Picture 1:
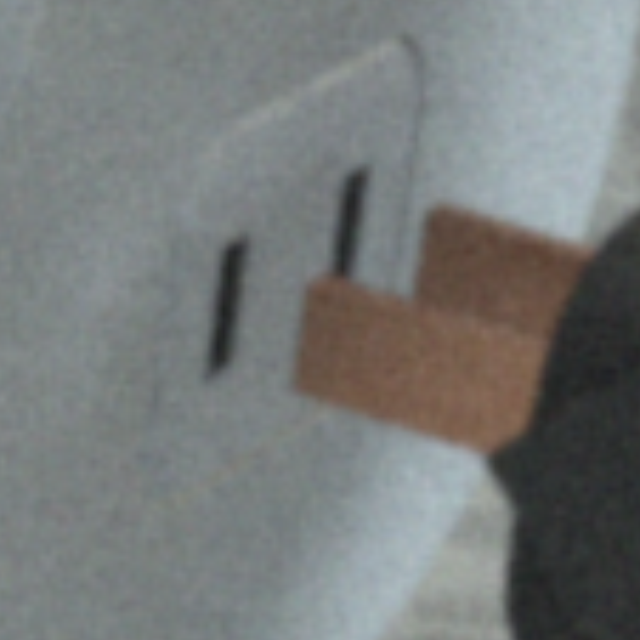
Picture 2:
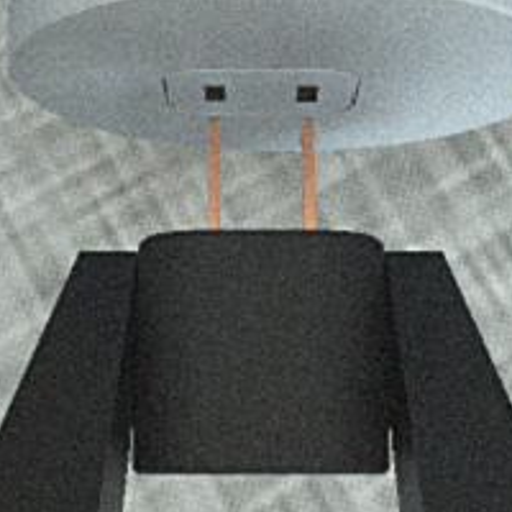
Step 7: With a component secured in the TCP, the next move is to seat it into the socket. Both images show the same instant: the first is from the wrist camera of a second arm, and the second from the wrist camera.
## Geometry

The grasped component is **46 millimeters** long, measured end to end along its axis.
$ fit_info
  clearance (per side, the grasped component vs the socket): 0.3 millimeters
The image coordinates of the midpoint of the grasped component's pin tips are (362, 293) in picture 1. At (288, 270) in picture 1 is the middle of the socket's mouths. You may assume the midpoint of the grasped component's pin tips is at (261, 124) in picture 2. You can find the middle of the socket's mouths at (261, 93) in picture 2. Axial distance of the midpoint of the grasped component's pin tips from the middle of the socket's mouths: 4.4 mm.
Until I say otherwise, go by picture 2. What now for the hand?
It's lined up and straight, so guide it straight in.
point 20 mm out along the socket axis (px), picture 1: (635, 382)
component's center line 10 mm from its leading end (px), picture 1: (535, 348)
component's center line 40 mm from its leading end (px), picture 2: (261, 427)
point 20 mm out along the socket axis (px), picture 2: (260, 237)
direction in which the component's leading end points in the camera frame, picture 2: [0.00, -0.95, 0.31]
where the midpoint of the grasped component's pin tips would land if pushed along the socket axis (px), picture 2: (261, 93)
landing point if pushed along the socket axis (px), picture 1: (288, 270)
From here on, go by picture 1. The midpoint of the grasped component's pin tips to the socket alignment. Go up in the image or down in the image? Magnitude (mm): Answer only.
0.0 mm
